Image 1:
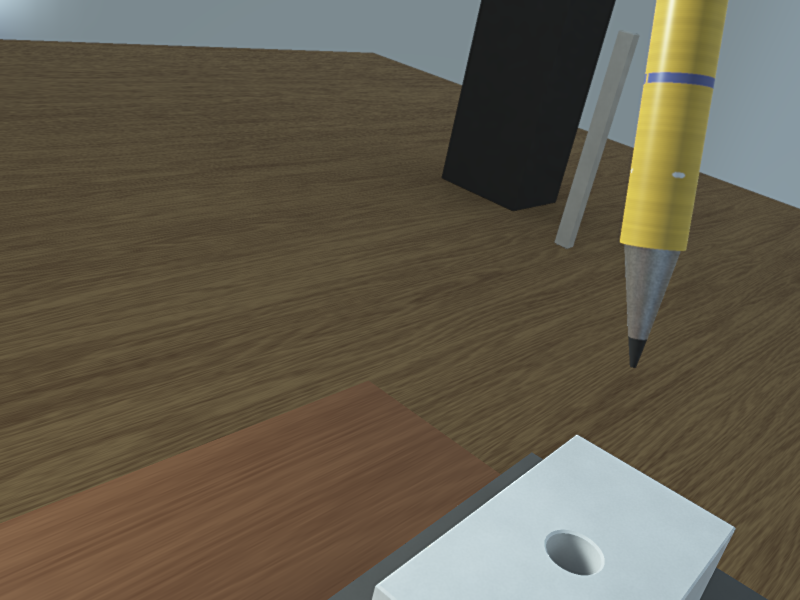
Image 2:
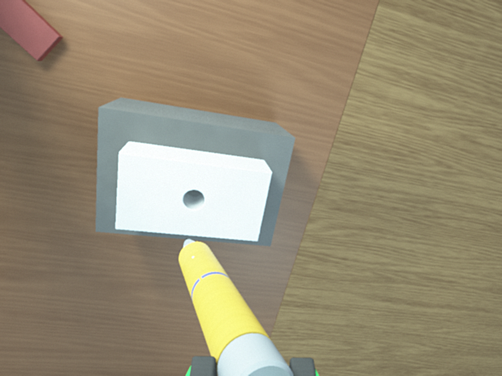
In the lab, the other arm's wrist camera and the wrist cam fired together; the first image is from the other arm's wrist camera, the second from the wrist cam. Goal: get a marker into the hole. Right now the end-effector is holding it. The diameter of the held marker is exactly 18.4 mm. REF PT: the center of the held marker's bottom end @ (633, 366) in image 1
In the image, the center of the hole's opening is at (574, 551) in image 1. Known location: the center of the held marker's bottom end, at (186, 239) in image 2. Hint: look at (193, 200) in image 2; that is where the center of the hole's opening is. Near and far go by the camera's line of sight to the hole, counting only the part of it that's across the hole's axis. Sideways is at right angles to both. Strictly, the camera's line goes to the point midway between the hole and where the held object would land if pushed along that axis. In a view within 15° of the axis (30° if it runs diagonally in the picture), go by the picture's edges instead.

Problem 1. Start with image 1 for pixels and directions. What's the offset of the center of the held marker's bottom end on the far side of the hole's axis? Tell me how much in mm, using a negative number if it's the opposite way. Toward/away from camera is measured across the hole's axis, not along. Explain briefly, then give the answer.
Image 1: leading end at (633, 366), hole at (574, 551)
Image 2: leading end at (186, 239), hole at (193, 200)
Let g be the gap along the axis, d the offset away from image 1's camera, and s the offset to the right in image 1
s ≈ -3.6 mm
In image 1 it looks 55.9 mm out along the axis: 0.77 g + 0.63 d + 0.01 s = 55.9
In image 2 it looks -3.7 mm across the axis (right is positive): 0.98 d + 0.19 s = -3.7
Solving: g = 75.2 mm, d = -3.1 mm
Answer: -3.1
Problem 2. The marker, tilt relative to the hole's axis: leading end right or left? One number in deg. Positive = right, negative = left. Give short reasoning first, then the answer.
Leading end at (633, 366)
50 mm back along its center line: (660, 197)
If it were straight, that would be at (693, 209)
The difference has a component of 36.2 px left
At about 3.77 px/mm, that's 36.2 / 3.77 = 9.6 mm
Its back end leans asin(9.6 / 50) = 11° that way, so its leading end points right
Answer: 11
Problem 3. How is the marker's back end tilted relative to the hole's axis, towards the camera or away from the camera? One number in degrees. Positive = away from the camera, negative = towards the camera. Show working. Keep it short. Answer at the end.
If it were straight, the marker would be seen about 64° from end-on
It's seen about 77° from end-on
Its back end leans 77 - 64 = 13° away from the camera, so its leading end points towards the camera
Answer: 13
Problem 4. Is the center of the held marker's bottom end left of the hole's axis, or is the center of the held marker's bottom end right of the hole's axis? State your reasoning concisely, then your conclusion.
Leading end at (633, 366), hole at (574, 551)
Gap along the axis ≈ 74.7 mm
Pushed straight in, it lands at (562, 552)
Its miss has a component of 11.2 px left
Scale that way ≈ 3.09 px/mm
Offset = 11.2 / 3.09 = 3.6 mm
Answer: left
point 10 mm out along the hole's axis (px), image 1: (582, 529)
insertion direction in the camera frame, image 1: [-0.19, 0.88, 0.44]
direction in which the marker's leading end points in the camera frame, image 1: [-0.10, 0.98, 0.19]
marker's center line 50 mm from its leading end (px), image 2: (199, 266)
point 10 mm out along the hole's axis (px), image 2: (193, 204)
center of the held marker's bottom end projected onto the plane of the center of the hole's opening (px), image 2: (189, 196)
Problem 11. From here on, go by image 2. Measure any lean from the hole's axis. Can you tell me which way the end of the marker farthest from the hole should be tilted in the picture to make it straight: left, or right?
Left
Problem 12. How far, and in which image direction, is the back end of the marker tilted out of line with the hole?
9° to the right
